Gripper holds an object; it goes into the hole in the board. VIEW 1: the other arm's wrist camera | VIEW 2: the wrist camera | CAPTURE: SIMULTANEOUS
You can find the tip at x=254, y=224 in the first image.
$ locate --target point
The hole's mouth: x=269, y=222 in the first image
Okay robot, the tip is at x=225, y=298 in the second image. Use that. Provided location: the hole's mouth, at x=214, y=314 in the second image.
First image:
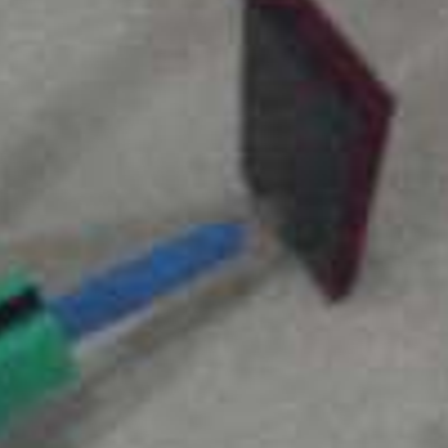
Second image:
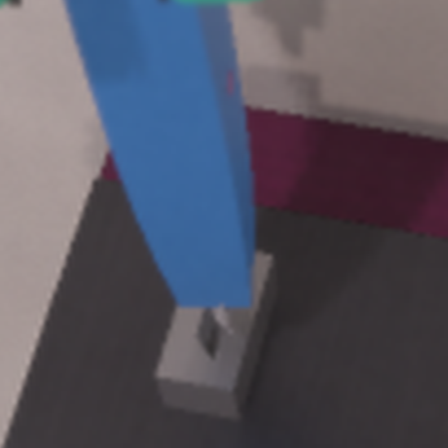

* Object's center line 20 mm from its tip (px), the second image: x=193, y=174
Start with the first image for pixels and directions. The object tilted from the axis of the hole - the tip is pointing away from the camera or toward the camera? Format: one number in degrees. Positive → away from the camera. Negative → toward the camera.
1
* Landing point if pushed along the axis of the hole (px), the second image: x=229, y=318
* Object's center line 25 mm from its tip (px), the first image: x=171, y=266
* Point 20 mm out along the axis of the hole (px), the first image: x=202, y=256
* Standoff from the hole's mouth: 3.6 mm
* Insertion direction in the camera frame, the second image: [0.00, 0.37, 0.93]
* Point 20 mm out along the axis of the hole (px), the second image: x=185, y=191
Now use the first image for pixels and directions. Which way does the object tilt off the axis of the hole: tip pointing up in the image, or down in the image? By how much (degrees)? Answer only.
0°
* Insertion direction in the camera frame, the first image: [0.87, -0.44, 0.23]
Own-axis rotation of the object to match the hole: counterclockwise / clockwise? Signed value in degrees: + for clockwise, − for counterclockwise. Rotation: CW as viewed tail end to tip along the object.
12
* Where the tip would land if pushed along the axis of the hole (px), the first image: x=266, y=218
